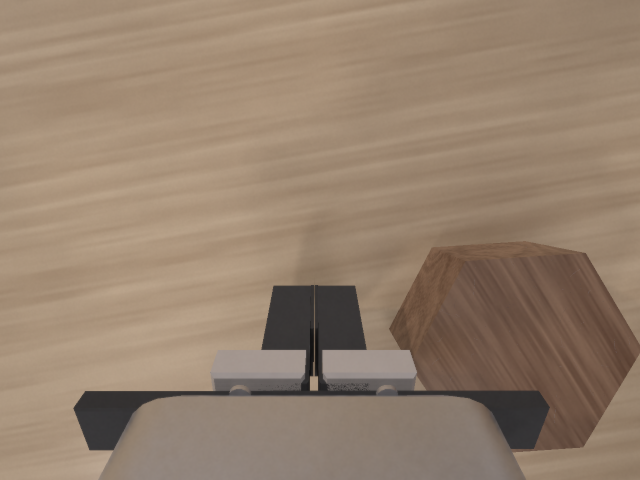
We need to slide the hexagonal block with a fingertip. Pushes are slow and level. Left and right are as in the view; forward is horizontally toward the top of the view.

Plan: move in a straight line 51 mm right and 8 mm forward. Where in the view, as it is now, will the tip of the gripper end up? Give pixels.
[452, 286]

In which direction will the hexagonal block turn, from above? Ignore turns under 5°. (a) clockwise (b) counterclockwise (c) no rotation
a
